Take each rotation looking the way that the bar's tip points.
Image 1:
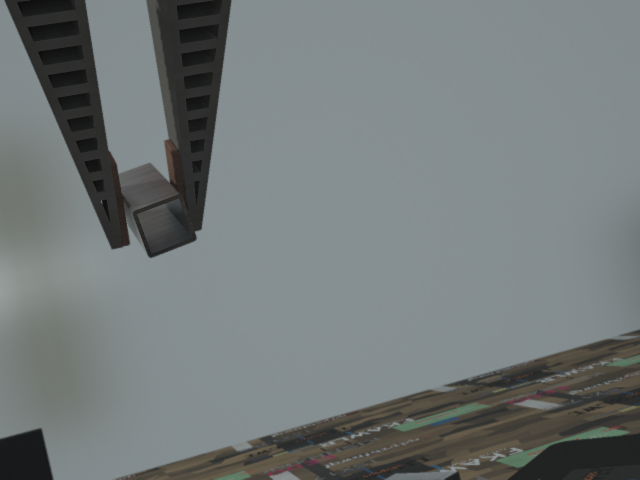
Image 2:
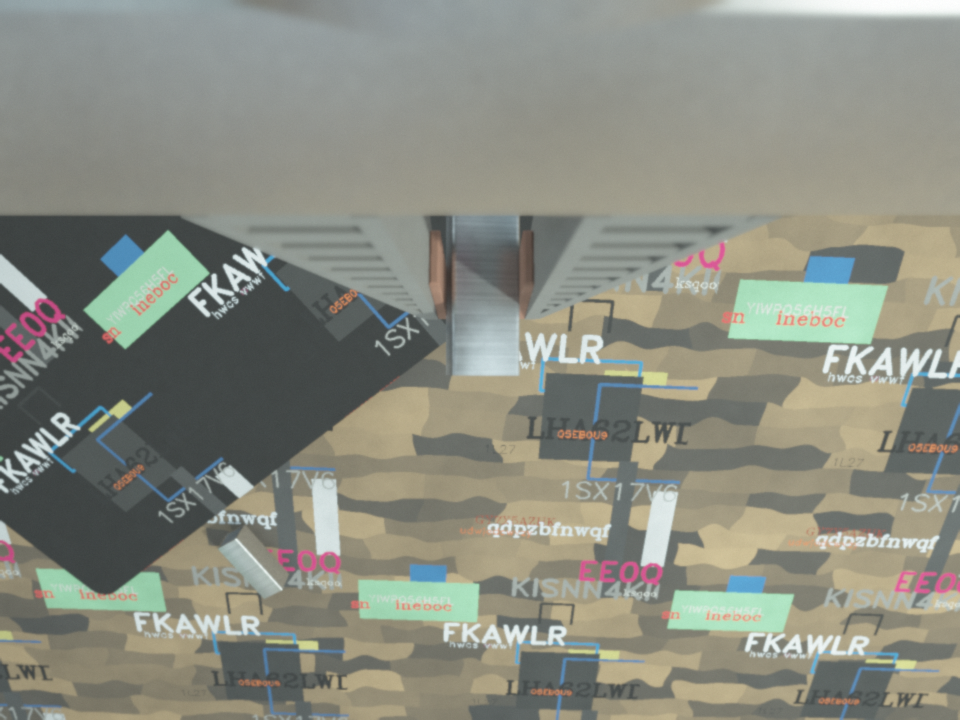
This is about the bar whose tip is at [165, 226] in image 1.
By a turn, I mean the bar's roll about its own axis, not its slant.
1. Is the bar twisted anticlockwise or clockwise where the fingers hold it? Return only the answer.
Clockwise
